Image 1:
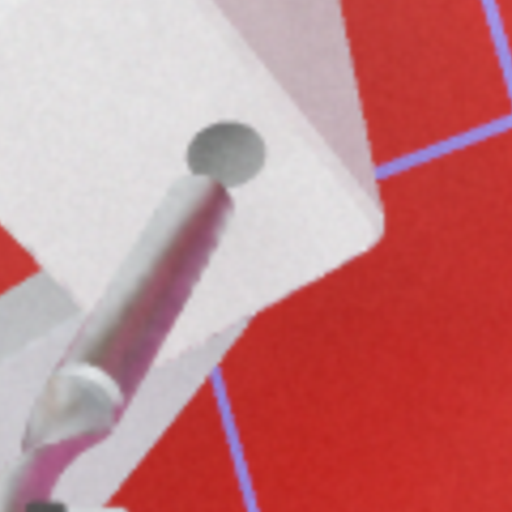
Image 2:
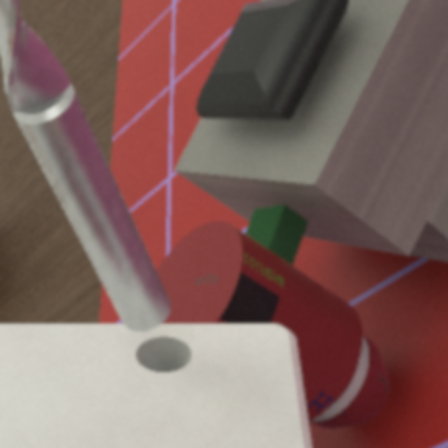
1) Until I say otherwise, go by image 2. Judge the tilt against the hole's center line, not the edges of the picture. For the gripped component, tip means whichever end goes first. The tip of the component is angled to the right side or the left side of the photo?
It is angled to the right side.
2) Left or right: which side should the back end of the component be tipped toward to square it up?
Right
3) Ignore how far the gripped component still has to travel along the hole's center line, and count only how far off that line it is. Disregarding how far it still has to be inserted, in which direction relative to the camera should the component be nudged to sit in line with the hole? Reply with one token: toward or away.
away
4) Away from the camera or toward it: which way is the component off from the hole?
toward
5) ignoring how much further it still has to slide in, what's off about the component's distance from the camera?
it's too close
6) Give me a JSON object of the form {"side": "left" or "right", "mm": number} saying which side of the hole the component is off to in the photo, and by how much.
{"side": "left", "mm": 1.7}
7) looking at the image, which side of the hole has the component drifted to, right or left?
left
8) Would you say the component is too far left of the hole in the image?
Yes
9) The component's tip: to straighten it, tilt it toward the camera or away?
Toward, by 12°.
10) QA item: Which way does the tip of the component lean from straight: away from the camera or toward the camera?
The tip leans 12° away from the camera.
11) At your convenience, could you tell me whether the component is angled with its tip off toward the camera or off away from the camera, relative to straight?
Away
